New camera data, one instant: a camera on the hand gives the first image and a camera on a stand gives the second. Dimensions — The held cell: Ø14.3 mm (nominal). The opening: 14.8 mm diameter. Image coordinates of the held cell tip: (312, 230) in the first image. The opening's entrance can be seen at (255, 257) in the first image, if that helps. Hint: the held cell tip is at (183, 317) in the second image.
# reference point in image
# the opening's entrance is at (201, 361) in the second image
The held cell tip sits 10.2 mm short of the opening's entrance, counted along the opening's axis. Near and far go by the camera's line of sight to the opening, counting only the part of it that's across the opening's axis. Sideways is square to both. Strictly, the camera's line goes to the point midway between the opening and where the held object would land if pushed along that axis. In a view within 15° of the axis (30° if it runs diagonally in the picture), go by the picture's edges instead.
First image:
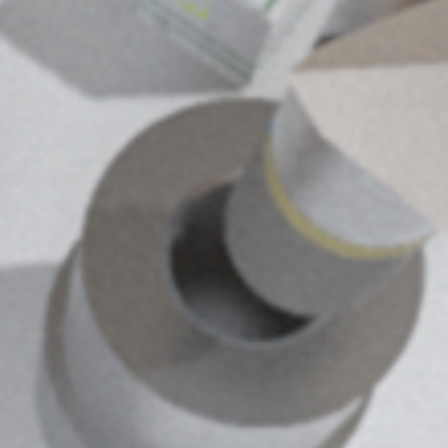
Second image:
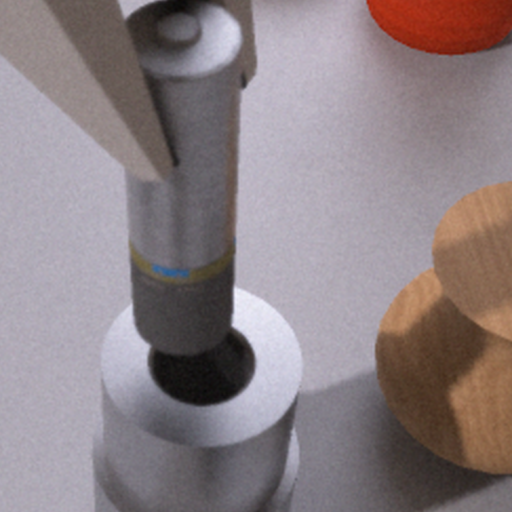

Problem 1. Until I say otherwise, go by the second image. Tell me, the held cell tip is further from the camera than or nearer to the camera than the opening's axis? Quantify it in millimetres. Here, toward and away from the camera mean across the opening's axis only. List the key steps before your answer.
The second image: tip at (183, 317), opening at (201, 361)
The first image: tip at (312, 230), opening at (255, 257)
Let g be the gap along the axis, d the offset away from the second image's camera, and s the offset to the right in the second image
s ≈ -3.1 mm
In the second image it looks 6.1 mm out along the axis: 0.58 g + 0.81 d + 0.01 s = 6.1
In the first image it looks 3.9 mm out along the axis: 0.37 g - 0.92 d - 0.13 s = 3.9
Solving: g = 10.2 mm, d = 0.3 mm
Answer: 0.3 mm further

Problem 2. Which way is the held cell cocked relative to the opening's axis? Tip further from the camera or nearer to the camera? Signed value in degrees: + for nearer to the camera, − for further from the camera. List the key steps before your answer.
Tip at (183, 317)
50 mm back along its center line: (179, 36)
If it were straight, that would be at (195, 44)
The difference has a component of 7.7 px further from the camera
At about 6.2 px/mm, that's 7.7 / 6.2 = 1.2 mm
Its upper end leans asin(1.2 / 50) = 1° that way, so its tip points nearer to the camera
Answer: 1

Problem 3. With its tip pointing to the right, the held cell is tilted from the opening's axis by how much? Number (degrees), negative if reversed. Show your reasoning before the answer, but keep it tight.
Tip at (183, 317)
50 mm back along its center line: (179, 36)
If it were straight, that would be at (195, 44)
The difference has a component of 16.7 px to the left
At about 8.89 px/mm, that's 16.7 / 8.89 = 1.9 mm
Its upper end leans asin(1.9 / 50) = 2° that way, so its tip points to the right
Answer: 2
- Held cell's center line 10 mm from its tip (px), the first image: (343, 189)
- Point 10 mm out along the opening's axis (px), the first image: (276, 216)
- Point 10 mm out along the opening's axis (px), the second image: (204, 320)
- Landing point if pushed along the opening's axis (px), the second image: (181, 359)
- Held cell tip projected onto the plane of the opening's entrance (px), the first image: (288, 271)
